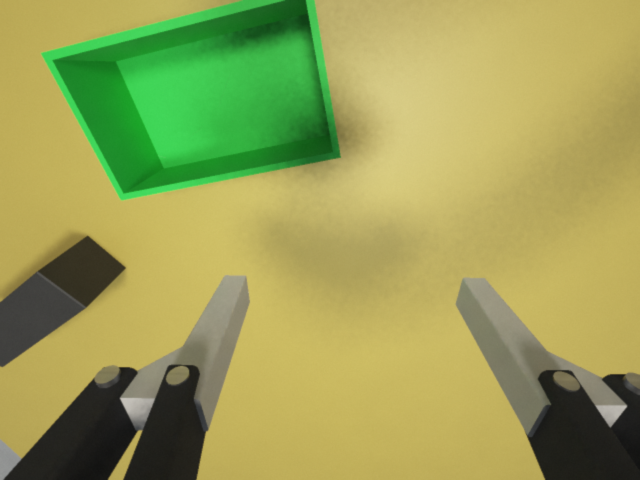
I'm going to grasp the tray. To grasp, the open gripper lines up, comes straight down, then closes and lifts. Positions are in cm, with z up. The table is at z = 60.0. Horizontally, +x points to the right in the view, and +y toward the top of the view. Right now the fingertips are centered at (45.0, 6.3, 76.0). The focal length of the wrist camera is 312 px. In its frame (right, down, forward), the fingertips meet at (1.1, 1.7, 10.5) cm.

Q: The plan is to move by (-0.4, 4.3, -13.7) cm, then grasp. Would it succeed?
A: Yes.

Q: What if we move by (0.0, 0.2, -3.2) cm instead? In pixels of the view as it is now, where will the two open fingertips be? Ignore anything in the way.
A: (264, 239) and (431, 240)

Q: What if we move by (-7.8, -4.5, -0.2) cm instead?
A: (75, 369) and (245, 372)
